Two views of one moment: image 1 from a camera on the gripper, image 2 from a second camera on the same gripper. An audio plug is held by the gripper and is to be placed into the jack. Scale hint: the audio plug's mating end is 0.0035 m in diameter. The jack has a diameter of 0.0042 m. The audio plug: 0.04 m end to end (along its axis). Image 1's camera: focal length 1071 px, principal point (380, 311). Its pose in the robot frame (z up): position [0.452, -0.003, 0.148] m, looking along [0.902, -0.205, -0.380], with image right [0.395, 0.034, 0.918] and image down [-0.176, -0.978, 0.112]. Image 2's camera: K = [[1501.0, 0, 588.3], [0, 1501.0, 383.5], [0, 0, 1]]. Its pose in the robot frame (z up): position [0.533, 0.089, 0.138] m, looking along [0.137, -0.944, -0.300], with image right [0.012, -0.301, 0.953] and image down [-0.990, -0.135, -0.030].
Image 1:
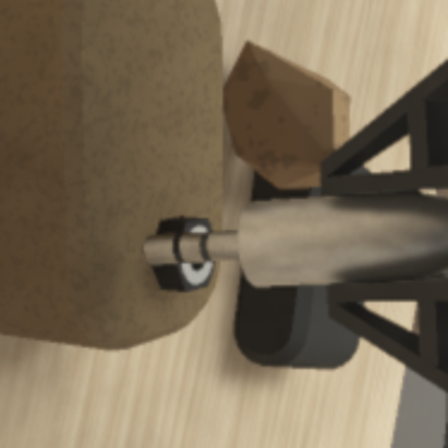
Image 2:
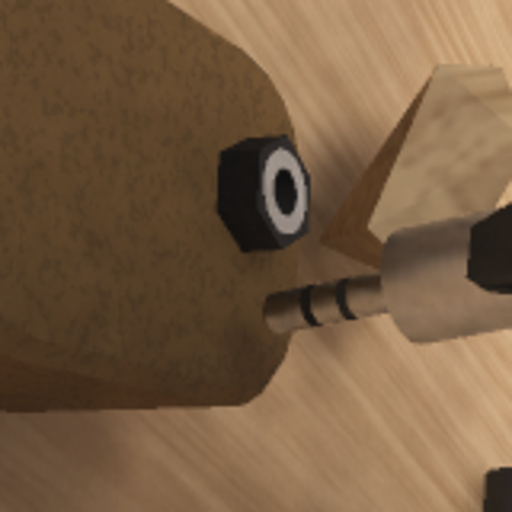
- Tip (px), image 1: (147, 250)
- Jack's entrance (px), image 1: (197, 255)
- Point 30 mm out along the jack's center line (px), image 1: (416, 278)
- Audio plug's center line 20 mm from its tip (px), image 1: (305, 241)
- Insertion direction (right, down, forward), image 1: [-0.92, -0.11, 0.38]
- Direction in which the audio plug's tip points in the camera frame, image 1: [-0.95, 0.03, 0.31]
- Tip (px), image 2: (271, 314)
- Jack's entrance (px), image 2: (285, 192)
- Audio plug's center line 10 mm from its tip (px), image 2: (370, 294)
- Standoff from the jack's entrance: 0.3 mm
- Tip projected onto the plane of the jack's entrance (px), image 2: (267, 314)
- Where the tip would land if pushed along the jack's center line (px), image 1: (145, 249)
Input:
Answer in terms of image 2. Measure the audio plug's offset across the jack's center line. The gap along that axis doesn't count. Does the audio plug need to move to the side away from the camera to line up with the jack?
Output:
Yes
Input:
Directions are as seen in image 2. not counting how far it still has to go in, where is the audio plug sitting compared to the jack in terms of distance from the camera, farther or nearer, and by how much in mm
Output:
nearer, 4.8 mm
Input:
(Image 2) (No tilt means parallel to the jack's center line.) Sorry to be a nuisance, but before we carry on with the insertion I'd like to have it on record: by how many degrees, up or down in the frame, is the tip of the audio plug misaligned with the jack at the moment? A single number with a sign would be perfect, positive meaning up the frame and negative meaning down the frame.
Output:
-7°
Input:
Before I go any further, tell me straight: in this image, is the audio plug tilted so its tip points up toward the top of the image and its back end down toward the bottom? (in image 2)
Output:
No
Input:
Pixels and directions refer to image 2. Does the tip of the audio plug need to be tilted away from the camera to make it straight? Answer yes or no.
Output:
no
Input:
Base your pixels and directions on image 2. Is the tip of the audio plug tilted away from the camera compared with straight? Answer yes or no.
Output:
yes
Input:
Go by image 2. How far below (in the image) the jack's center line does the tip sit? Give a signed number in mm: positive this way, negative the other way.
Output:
+10.4
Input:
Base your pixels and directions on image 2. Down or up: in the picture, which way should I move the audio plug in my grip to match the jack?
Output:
up
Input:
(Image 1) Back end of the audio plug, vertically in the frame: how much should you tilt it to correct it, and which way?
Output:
8°, down
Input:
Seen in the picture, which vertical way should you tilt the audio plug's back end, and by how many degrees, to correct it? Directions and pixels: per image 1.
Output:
Down, 8°
